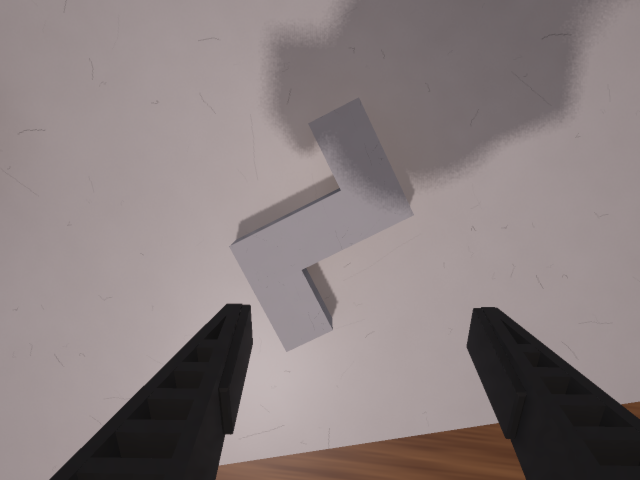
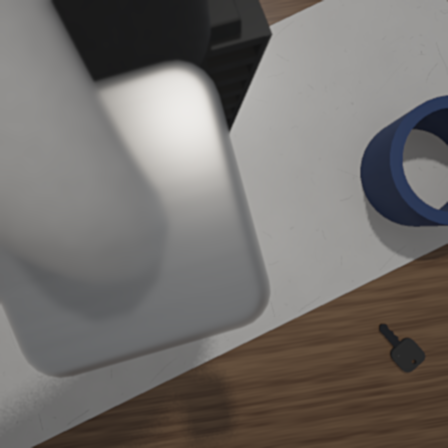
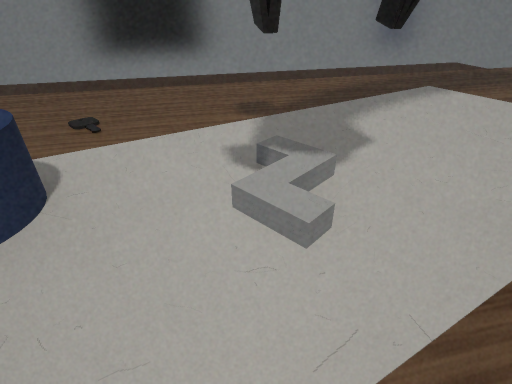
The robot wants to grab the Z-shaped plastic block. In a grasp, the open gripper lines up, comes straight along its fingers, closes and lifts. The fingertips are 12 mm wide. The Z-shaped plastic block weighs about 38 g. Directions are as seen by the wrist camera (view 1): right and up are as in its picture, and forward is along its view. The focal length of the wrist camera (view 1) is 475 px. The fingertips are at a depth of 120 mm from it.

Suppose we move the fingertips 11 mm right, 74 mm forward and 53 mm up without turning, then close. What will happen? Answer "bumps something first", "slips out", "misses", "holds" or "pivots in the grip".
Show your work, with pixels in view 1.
Open fingertips: (305, 163) and (440, 164)
Their height above the table: 7 mm
Way in: clear.
The fingers overlap it by 10 mm from their tips.
Width at the pads: 29 mm
Once gripped, the pads press on it head-on.
Weight: about 38 g
Center of mass: (321, 228)
The pads can hold that.
Answer: holds

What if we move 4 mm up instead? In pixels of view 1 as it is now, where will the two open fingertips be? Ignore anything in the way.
(252, 307) and (469, 310)

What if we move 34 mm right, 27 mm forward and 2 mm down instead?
(373, 315) and (551, 317)
